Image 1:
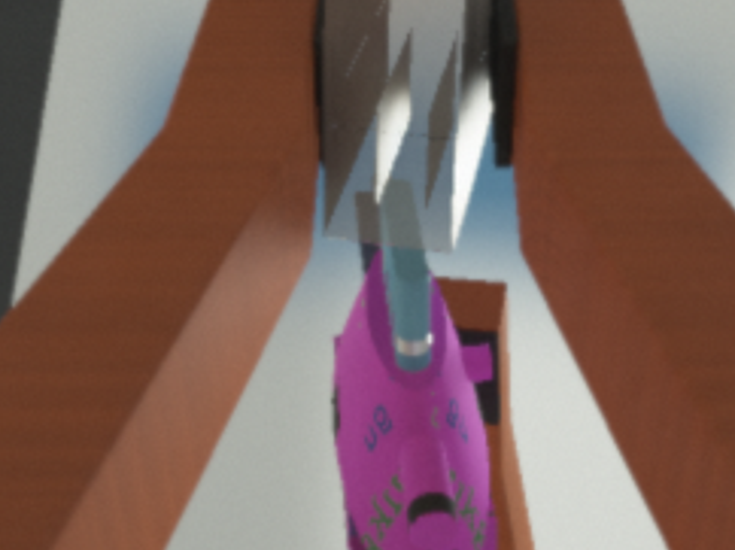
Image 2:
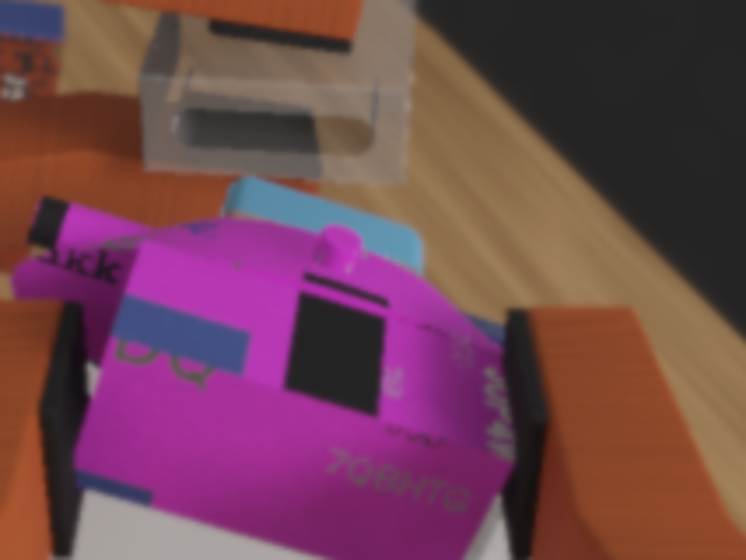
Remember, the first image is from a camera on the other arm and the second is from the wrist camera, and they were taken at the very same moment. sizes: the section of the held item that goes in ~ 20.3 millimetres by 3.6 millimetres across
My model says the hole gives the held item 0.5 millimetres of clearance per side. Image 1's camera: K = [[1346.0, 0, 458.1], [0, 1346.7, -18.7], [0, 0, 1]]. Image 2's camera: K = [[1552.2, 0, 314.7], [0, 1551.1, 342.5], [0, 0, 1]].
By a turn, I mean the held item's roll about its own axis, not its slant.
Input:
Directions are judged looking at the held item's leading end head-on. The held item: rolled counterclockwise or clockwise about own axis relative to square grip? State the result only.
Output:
counterclockwise
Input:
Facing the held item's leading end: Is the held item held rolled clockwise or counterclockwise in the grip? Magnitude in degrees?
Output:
counterclockwise, 17 deg
